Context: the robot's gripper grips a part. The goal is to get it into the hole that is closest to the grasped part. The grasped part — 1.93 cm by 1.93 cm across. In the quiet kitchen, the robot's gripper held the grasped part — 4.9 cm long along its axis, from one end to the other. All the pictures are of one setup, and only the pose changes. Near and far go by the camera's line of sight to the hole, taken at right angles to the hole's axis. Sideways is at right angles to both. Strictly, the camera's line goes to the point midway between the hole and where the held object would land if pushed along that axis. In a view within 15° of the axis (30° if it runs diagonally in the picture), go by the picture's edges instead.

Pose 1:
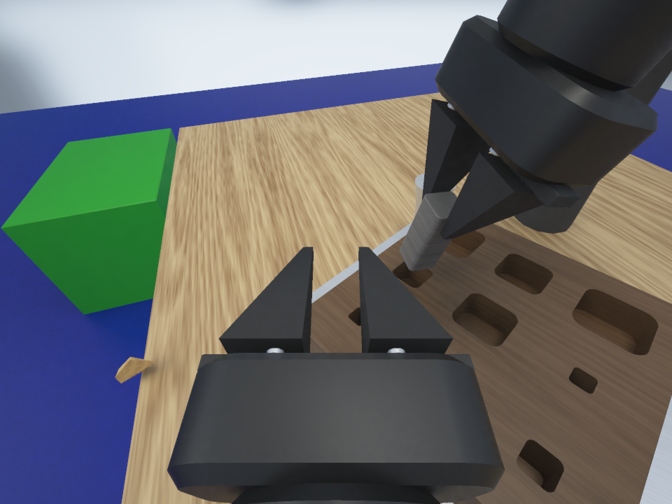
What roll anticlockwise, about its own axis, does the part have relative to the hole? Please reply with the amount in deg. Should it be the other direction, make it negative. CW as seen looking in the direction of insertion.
-26
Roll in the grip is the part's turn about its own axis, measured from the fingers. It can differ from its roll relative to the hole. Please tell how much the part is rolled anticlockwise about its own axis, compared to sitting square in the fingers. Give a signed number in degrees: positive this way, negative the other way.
0
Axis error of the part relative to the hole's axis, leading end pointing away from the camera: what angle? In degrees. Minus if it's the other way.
6
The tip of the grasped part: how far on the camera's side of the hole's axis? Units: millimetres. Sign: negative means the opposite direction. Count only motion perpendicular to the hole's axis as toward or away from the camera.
6.0
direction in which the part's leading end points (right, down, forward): [-0.13, 0.61, 0.78]

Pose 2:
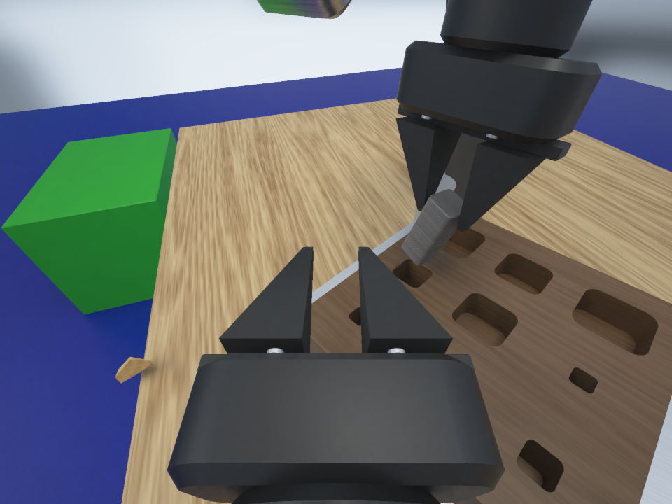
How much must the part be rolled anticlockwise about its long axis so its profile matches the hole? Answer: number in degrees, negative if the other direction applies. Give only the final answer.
10
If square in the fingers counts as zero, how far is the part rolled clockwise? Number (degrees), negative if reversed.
10
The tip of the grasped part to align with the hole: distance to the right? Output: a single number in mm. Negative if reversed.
-1.2
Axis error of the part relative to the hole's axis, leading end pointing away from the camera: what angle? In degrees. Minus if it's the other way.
7
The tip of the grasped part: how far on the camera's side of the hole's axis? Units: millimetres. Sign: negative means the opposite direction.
-6.5
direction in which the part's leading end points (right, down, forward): [-0.17, 0.58, 0.80]

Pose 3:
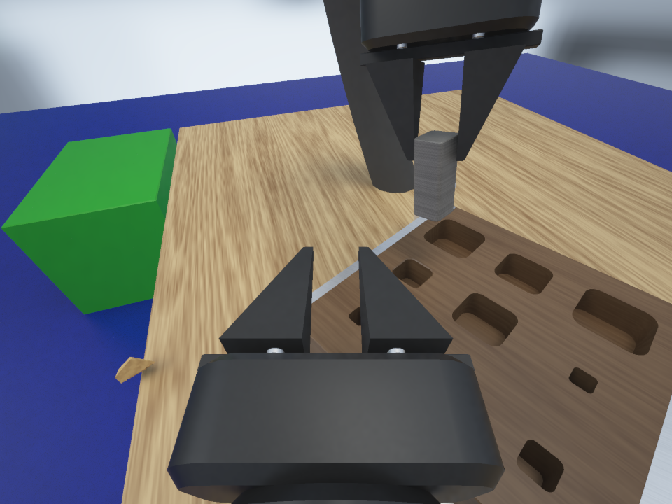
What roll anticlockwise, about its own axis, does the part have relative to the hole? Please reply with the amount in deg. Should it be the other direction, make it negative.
-1
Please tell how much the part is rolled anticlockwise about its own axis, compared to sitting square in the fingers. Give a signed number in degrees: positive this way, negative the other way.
-25
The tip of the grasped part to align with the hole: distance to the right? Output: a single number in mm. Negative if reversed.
-5.3
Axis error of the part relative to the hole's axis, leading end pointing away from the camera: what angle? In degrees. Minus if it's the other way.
-5
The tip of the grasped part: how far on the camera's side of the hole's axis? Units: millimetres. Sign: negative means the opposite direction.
-14.8
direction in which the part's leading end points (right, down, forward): [0.14, 0.81, 0.57]

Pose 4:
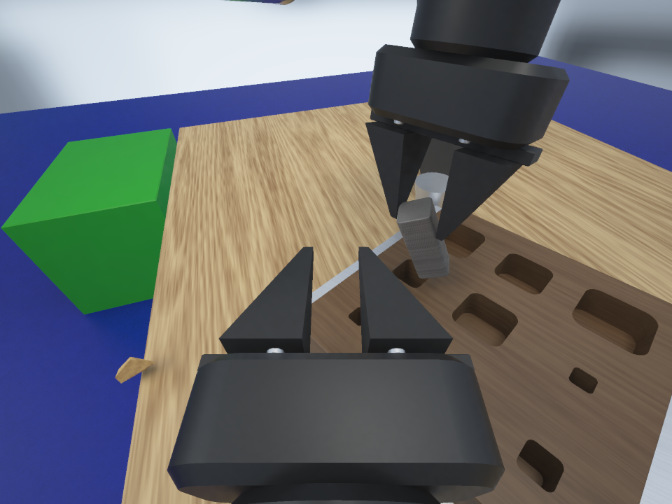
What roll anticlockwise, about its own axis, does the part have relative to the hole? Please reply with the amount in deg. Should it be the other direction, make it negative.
32
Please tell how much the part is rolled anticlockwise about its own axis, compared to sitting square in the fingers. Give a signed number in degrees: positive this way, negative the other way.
31
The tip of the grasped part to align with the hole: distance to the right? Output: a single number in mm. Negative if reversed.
-13.0
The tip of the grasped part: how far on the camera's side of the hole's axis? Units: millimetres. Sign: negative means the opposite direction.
6.5
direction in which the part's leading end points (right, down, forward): [0.42, 0.70, 0.59]

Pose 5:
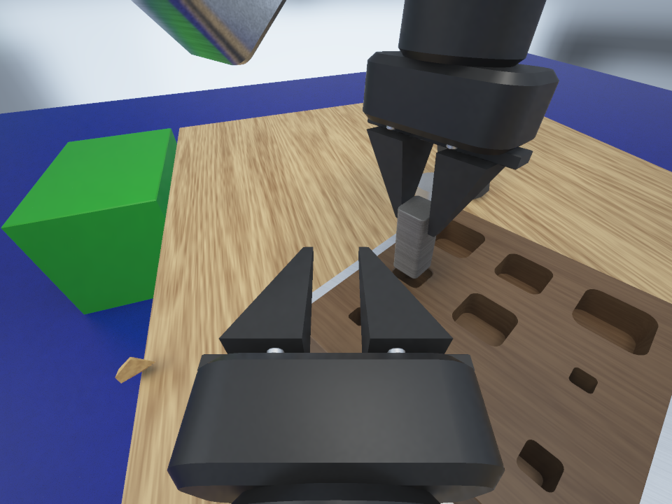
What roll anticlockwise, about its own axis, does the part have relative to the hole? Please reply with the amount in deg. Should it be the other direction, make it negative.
0
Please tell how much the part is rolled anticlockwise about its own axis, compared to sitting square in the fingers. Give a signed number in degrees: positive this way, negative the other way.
0
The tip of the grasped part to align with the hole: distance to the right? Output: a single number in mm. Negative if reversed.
1.3
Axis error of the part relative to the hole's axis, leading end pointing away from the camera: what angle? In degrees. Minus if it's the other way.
2
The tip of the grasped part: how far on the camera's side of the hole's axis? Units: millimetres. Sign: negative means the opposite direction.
3.8
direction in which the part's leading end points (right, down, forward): [0.07, 0.72, 0.69]

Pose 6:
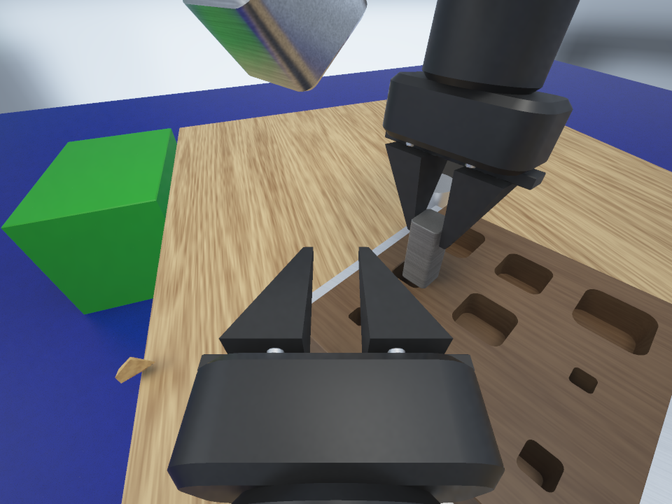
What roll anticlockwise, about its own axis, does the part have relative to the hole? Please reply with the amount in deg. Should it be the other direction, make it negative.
0
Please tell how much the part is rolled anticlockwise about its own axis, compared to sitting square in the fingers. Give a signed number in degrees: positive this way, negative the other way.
0
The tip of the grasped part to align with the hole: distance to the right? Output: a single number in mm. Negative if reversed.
-5.5
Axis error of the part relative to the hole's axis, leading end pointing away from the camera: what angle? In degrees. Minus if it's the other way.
0
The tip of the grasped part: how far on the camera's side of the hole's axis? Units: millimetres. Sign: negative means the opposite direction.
1.8
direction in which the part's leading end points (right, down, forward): [0.03, 0.73, 0.68]

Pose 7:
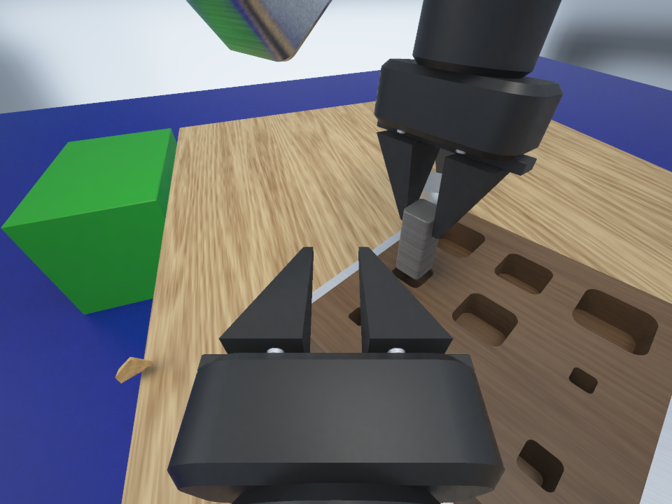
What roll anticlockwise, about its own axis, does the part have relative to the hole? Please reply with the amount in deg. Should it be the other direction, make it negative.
0
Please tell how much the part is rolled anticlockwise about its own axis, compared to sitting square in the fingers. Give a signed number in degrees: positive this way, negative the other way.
0
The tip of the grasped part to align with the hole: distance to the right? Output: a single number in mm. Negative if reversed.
0.0
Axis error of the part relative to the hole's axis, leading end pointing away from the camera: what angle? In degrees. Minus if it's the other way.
0
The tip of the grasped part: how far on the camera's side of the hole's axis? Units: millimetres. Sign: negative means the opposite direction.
0.0
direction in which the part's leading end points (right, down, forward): [0.03, 0.73, 0.68]

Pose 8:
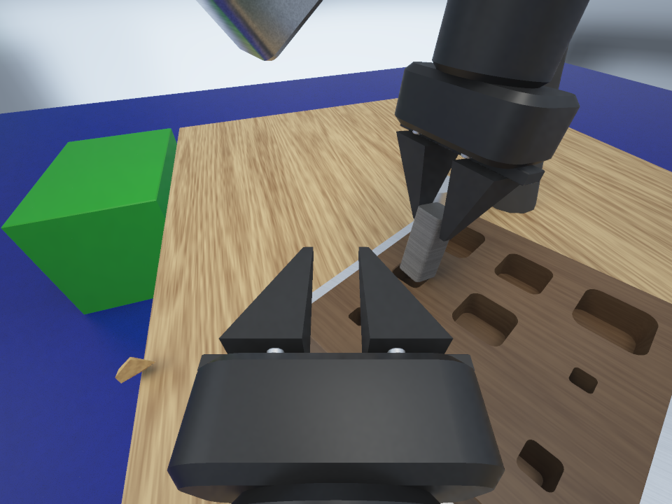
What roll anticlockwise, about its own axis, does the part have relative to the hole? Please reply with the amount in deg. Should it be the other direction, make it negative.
-12
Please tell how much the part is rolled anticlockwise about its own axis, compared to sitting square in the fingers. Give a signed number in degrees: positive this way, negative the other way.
0
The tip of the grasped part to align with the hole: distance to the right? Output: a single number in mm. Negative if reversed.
-2.9
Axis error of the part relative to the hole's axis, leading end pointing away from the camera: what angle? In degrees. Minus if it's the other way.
-10
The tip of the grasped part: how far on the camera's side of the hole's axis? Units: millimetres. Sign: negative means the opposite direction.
1.5
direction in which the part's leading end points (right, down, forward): [-0.13, 0.81, 0.57]
